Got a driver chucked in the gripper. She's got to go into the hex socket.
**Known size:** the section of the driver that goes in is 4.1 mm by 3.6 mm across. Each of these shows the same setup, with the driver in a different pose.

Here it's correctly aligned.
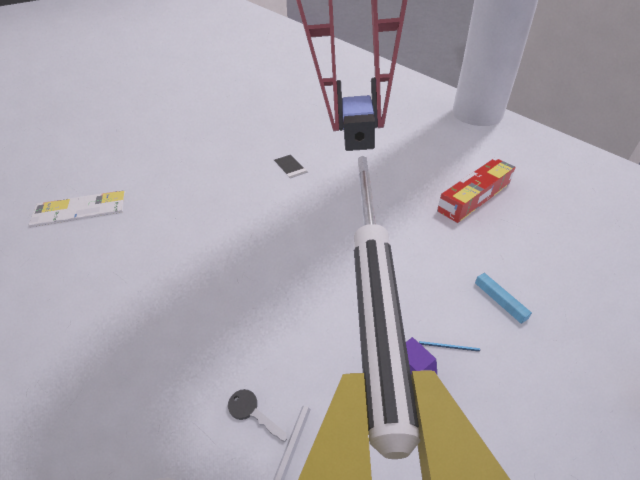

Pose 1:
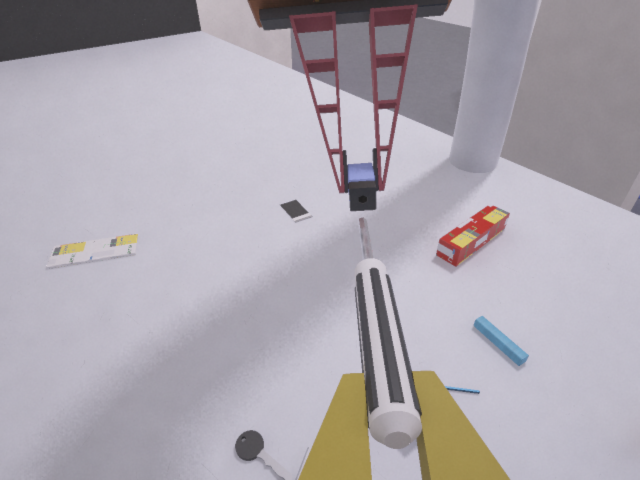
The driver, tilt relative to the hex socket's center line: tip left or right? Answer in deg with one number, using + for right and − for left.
-1
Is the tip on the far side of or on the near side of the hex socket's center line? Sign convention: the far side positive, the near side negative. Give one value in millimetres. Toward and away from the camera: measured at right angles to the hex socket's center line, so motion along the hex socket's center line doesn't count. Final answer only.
-3.2
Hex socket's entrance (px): (362, 199)
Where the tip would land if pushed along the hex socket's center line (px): (359, 194)
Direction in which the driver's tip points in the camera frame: [0.02, -0.47, 0.88]
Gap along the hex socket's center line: 20.1 mm
